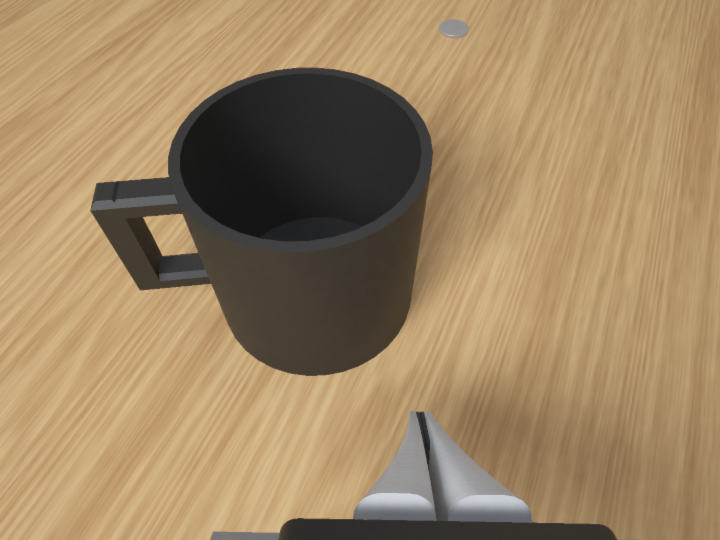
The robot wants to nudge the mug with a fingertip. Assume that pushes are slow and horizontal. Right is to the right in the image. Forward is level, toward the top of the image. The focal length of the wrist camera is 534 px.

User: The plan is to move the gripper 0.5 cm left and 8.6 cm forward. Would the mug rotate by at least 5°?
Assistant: Yes
